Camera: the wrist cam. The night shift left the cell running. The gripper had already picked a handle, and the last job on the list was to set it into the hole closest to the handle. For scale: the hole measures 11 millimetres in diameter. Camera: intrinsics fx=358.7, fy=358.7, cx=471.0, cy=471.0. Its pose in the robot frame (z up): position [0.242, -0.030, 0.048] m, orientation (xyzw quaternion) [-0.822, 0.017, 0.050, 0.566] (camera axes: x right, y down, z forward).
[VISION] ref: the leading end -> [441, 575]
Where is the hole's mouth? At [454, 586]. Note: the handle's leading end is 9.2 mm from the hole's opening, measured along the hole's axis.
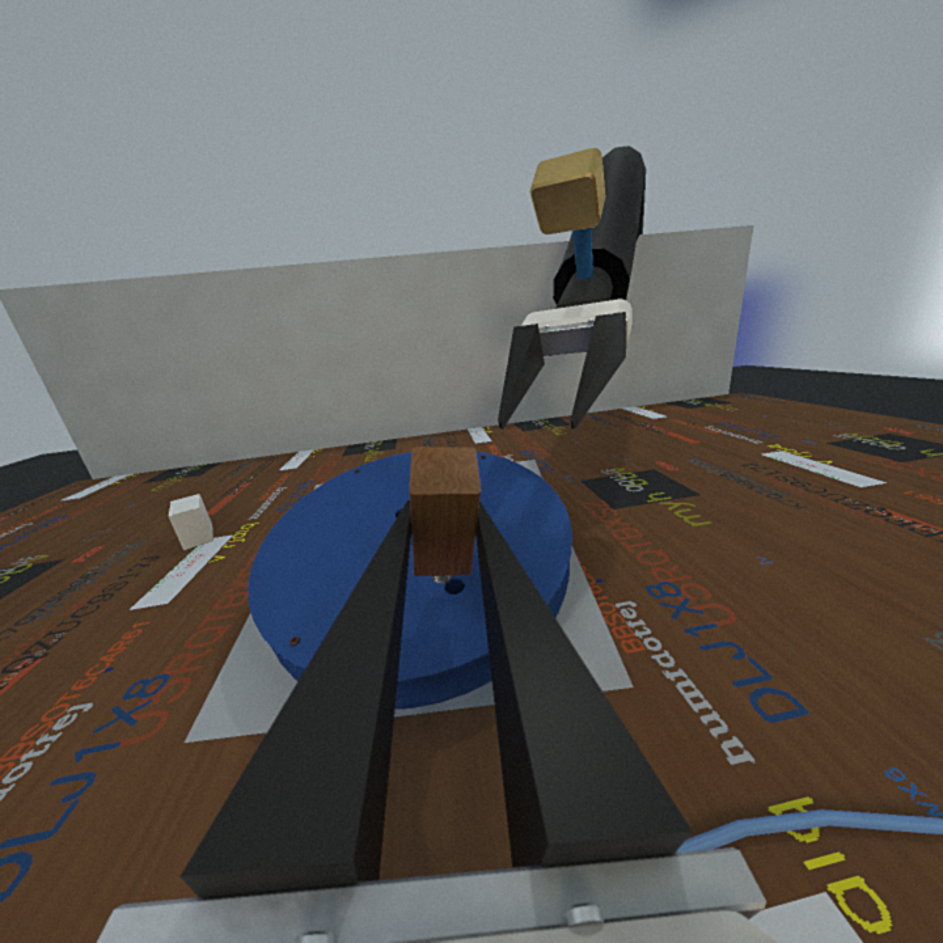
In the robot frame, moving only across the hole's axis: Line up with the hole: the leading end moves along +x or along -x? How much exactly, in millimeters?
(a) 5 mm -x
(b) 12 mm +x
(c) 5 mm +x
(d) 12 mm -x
c
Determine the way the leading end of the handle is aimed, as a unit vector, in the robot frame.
[-0.18, 0.39, -0.90]
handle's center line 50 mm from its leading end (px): [443, 513]
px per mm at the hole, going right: 1.9
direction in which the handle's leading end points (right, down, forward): [-0.07, 0.72, 0.69]
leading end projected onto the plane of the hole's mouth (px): [444, 587]
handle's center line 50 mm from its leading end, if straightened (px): [426, 497]
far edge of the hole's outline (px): [452, 578]
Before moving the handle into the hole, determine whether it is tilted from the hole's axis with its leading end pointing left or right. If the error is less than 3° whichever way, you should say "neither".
left
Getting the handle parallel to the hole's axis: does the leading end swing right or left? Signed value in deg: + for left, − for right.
-7
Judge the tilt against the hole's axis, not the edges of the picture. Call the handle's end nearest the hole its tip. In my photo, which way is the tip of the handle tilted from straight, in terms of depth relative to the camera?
Away from the camera
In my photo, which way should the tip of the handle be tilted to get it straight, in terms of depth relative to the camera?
Toward the camera
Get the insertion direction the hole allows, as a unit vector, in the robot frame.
[-0.02, 0.21, -0.98]
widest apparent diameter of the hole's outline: 21 px
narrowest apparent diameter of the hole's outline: 16 px
